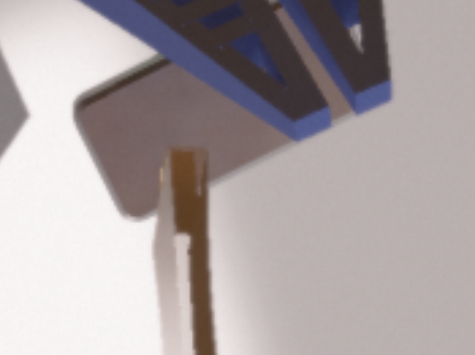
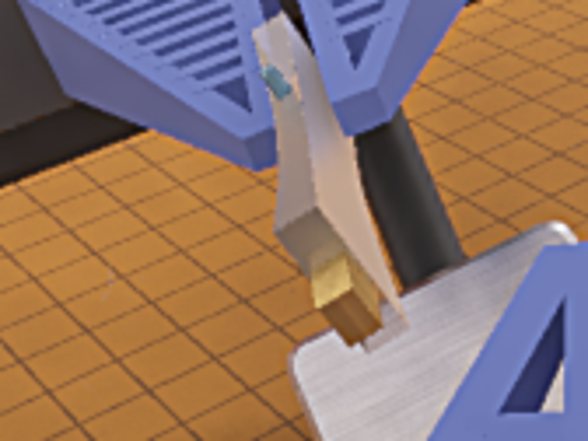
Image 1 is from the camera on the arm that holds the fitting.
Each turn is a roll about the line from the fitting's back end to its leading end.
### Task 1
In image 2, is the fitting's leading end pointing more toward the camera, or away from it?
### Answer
Toward
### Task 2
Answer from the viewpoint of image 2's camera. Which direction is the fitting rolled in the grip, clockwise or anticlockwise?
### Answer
Anticlockwise
